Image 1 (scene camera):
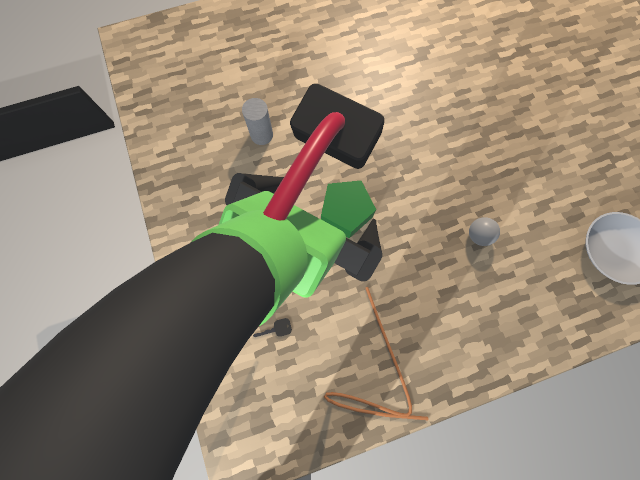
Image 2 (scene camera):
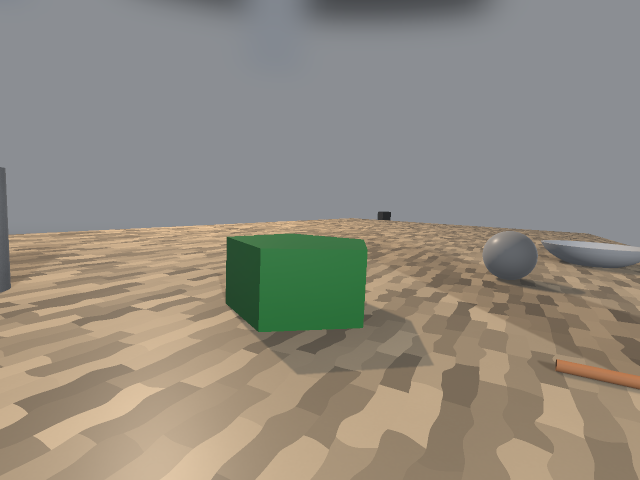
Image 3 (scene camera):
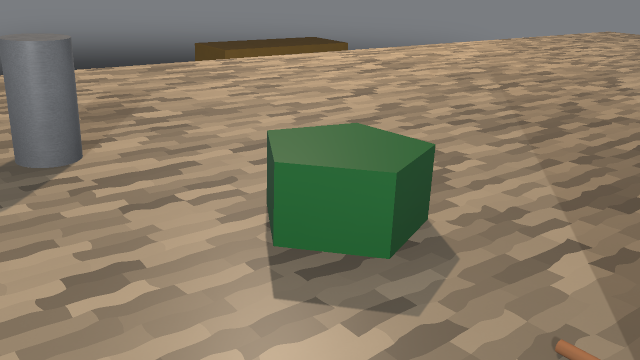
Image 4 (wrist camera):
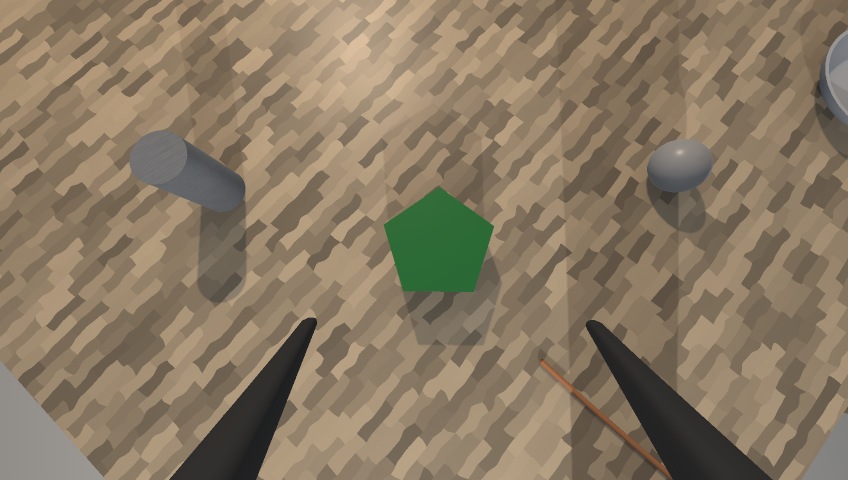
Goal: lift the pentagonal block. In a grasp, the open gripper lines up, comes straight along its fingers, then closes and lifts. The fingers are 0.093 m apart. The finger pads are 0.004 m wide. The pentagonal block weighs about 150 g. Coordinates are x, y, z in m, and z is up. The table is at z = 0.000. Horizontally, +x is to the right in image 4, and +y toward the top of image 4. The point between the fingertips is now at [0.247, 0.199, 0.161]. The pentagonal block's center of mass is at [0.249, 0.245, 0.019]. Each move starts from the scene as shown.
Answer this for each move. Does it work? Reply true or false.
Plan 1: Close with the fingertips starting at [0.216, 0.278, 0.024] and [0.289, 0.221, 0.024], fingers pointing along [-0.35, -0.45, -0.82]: true
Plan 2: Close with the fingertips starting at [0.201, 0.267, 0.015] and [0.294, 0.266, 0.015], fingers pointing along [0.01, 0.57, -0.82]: true
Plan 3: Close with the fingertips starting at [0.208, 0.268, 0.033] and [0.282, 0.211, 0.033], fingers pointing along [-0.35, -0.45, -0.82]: true
